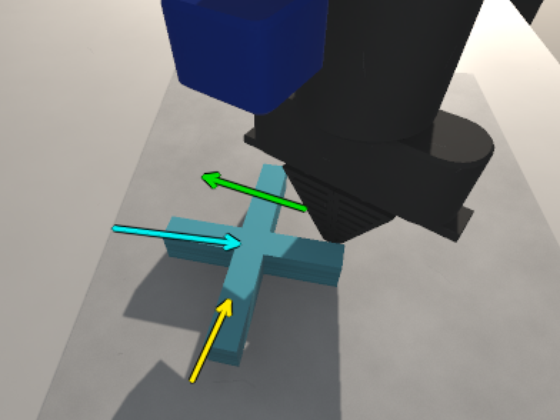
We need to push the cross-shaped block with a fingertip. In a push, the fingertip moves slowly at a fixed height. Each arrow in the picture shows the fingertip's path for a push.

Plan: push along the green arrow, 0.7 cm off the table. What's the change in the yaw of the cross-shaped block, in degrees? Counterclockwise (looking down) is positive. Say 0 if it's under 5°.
42

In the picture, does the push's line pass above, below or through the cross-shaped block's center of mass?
Above it

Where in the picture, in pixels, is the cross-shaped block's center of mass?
(253, 251)

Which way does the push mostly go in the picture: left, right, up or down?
left

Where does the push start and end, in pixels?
From (304, 208) to (205, 177)
